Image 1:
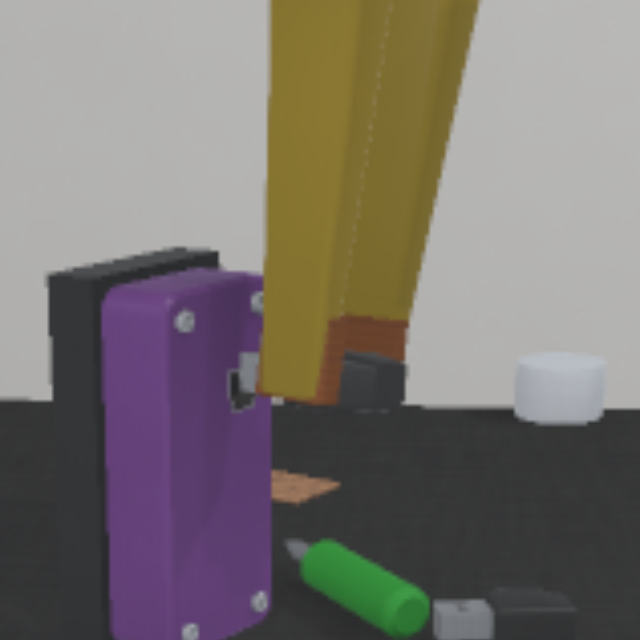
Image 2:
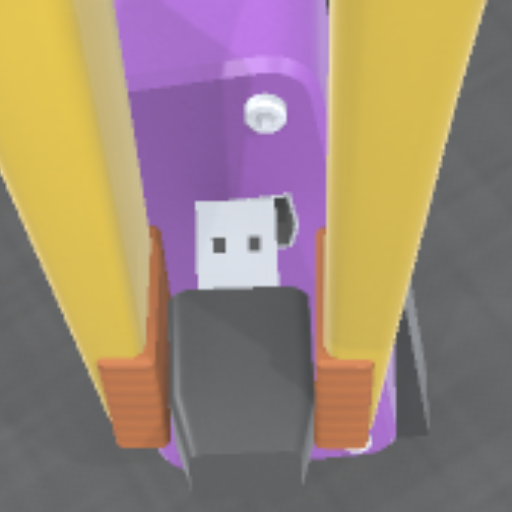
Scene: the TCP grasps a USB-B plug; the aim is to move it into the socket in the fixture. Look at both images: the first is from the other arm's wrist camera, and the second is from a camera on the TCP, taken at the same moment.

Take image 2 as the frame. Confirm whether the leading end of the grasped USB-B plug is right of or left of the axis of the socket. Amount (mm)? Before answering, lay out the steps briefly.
Leading end at [236, 223], socket at [255, 225]
Gap along the axis ≈ 2.6 mm
Pushed straight in, it lands at [236, 202]
Its miss has a component of 19.0 px left
Scale that way ≈ 9.48 px/mm
Offset = 19.0 / 9.48 = 2.0 mm
Final answer: left, 2.0 mm

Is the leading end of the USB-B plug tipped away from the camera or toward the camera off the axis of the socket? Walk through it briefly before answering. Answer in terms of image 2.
If it were straight, the USB-B plug would be seen about 51° from end-on
It's seen about 50° from end-on
Its rear end leans 51 - 50 = 1° toward the camera, so its leading end points away from the camera
Final answer: away

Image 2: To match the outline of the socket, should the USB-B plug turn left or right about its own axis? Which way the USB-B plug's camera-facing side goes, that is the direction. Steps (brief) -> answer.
Across its leading end, its midline runs from [198, 224] to [275, 221]
Matched to the socket, that would run from [199, 229] to [274, 217]
So it's rolled about 10° right
Final answer: left

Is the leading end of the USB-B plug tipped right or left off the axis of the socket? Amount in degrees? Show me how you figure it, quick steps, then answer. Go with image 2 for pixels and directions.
Leading end at [236, 223]
30 mm back along its center line: [245, 475]
If it were straight, that would be at [234, 480]
The difference has a component of 11.6 px right
At about 10.36 px/mm, that's 11.6 / 10.36 = 1.1 mm
Its rear end leans asin(1.1 / 30) = 2° that way, so its leading end points left
Final answer: left, 2°

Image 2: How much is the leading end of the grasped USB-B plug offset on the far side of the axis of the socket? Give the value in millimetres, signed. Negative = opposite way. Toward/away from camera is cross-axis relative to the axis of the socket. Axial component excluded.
-3.5

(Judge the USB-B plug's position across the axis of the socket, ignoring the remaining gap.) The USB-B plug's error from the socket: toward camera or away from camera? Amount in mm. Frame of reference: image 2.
Toward camera, 3.5 mm.
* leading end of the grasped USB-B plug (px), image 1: [250, 371]
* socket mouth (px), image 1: [243, 388]
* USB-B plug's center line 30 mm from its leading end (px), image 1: [390, 386]
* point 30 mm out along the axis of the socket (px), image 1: [376, 409]
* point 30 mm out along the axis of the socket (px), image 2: [254, 474]
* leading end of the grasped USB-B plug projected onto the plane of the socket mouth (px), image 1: [239, 370]

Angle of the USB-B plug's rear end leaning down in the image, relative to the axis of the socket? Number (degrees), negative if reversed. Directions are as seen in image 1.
-2
